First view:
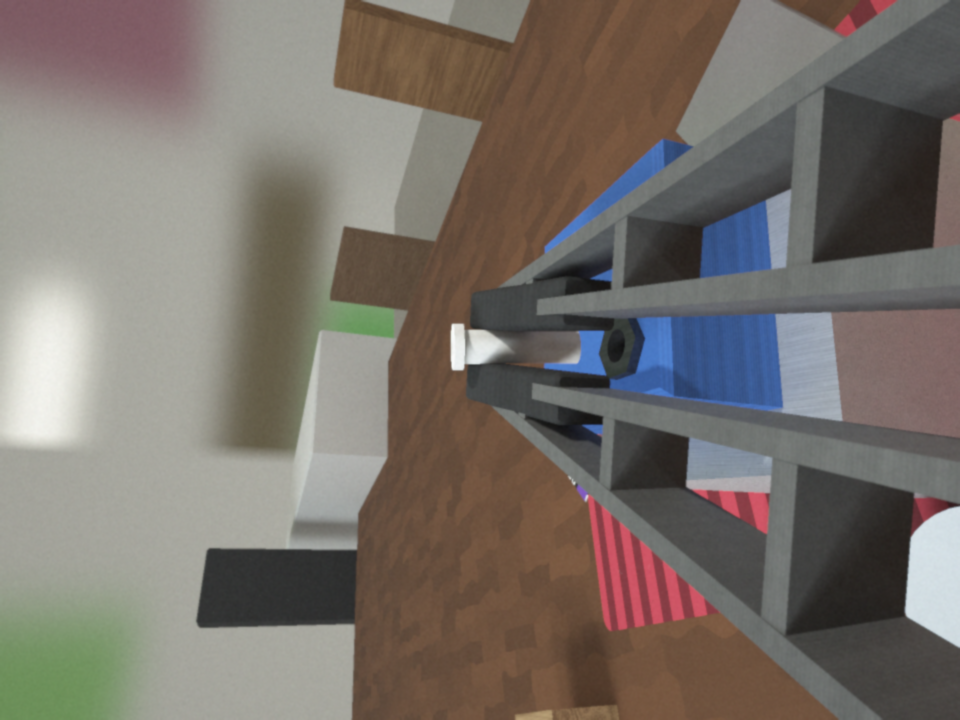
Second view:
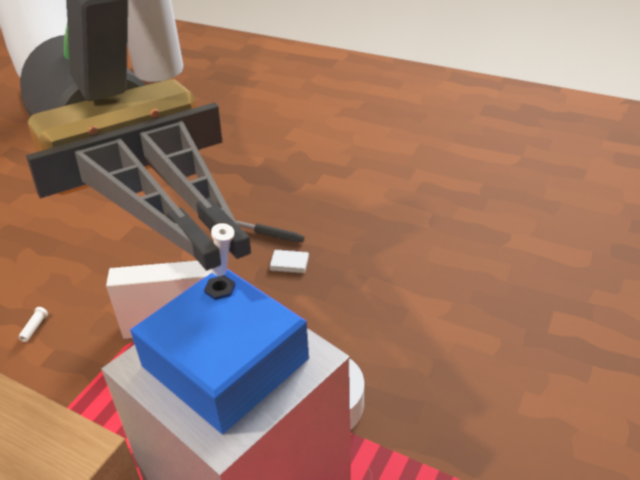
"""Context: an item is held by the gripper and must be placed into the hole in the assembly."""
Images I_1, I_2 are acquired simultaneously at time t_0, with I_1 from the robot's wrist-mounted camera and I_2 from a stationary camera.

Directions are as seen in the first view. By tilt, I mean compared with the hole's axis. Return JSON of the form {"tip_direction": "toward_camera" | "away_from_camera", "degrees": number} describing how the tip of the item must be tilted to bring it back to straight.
{"tip_direction": "away_from_camera", "degrees": 11}
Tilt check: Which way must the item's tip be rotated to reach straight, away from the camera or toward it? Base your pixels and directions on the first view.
The tip must be rotated 11° away from the camera.
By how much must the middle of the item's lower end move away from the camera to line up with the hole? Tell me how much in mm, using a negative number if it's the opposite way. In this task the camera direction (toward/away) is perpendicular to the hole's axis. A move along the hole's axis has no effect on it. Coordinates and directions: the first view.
0.3
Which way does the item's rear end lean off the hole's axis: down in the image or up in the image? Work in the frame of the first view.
Down
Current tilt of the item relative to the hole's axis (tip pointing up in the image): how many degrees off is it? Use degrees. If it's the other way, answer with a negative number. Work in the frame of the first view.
7
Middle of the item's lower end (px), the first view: (576, 346)
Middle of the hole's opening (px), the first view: (616, 345)
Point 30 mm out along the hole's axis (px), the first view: (479, 328)
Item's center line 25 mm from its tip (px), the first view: (453, 346)
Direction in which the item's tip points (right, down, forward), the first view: [0.99, 0.00, 0.11]
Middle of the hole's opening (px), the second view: (219, 285)
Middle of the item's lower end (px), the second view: (219, 270)
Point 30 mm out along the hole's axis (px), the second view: (210, 236)
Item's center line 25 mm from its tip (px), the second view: (222, 232)
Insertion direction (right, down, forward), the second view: [0.03, 0.75, 0.66]
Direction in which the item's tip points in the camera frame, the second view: [-0.17, 0.67, 0.72]
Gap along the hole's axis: 9.1 mm
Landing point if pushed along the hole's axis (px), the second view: (221, 284)
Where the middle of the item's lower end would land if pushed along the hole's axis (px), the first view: (615, 351)
